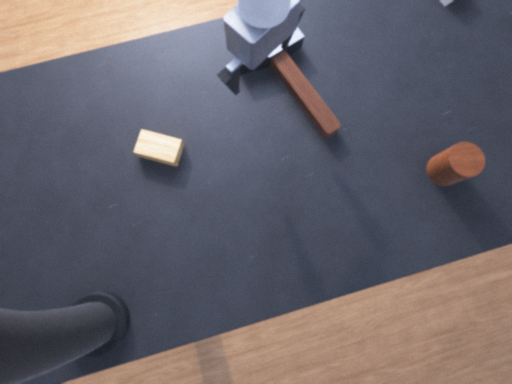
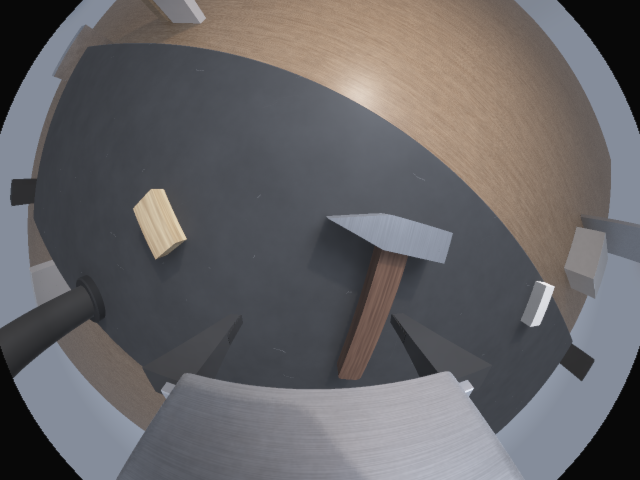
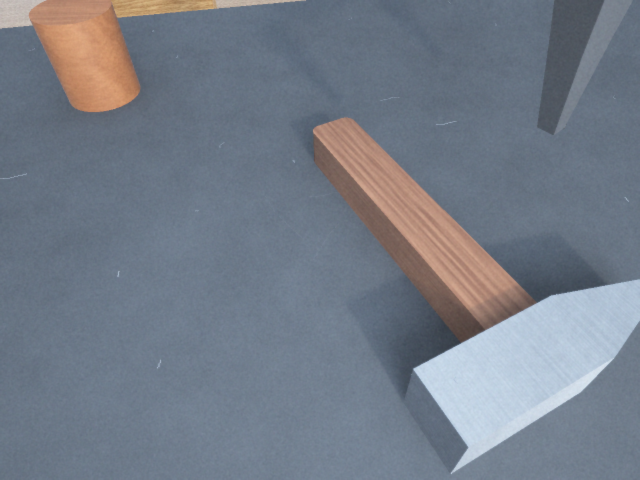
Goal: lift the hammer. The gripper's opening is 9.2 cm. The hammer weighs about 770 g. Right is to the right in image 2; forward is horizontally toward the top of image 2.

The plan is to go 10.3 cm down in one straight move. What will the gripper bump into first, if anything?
The hammer
